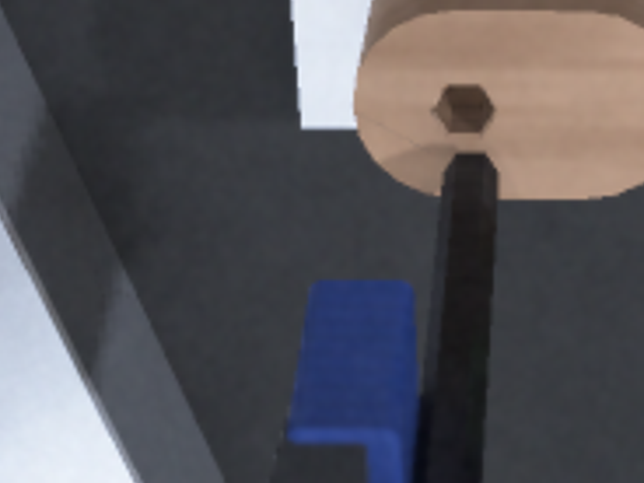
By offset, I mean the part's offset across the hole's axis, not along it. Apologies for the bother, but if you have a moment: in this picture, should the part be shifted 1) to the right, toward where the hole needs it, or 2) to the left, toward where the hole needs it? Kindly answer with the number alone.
2
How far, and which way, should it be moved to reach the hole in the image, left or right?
1.1 mm left
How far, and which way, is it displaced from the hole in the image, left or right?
1.1 mm right
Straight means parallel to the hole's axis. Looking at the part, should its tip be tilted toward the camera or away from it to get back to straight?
away
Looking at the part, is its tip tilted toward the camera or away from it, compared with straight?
toward
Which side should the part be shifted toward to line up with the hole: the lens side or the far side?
the lens side
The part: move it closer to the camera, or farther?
Closer
